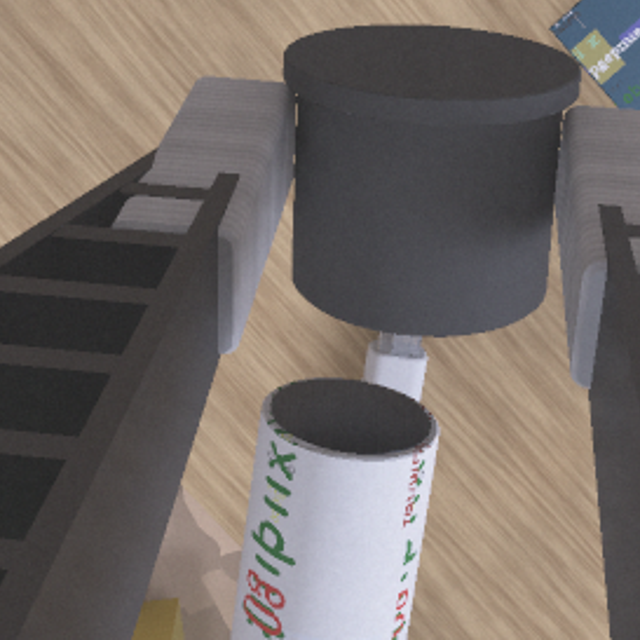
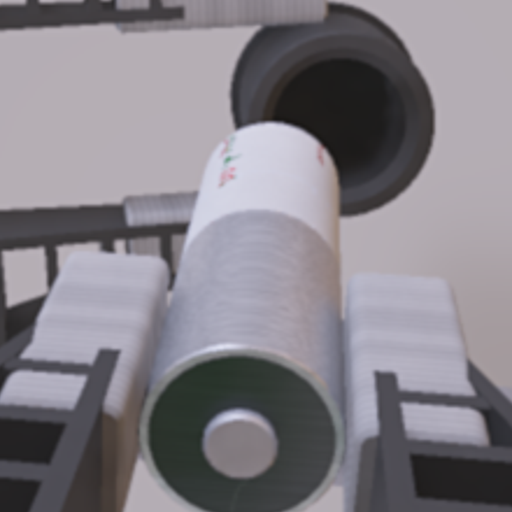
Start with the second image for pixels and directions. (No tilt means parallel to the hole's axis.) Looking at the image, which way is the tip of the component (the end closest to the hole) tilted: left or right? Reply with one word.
right
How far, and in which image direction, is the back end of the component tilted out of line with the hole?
6° to the left
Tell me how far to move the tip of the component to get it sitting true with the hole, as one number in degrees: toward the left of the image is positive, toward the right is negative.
6°
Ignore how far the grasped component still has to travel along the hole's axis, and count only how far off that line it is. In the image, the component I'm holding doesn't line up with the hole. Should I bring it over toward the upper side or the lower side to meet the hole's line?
upper
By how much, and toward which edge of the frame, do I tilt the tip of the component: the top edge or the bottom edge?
5° toward the bottom edge
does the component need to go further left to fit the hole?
no
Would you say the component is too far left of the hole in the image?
Yes
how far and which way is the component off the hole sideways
10.5 mm left
